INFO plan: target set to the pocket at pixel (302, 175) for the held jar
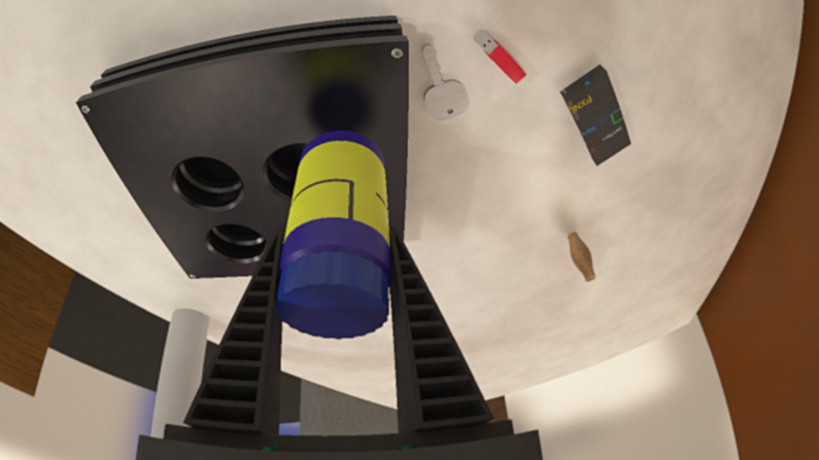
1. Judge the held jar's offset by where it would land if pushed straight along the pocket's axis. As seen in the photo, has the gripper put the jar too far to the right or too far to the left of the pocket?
It has put it too far to the right.
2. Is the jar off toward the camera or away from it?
toward
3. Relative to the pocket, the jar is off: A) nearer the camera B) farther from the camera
A
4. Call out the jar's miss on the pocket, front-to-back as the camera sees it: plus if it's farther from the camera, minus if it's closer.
-28.1 mm
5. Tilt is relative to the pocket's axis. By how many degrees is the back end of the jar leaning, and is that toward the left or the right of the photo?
4°, toward the left.
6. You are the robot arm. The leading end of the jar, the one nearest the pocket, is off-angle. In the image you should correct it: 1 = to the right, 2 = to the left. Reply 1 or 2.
2
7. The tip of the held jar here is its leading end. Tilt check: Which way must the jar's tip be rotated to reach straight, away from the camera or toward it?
The tip must be rotated 3° toward the camera.
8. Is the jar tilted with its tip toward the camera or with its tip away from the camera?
It's tilted 3° with its tip away from the camera.
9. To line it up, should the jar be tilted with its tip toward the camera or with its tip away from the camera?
Tilt it 3° with its tip toward the camera.
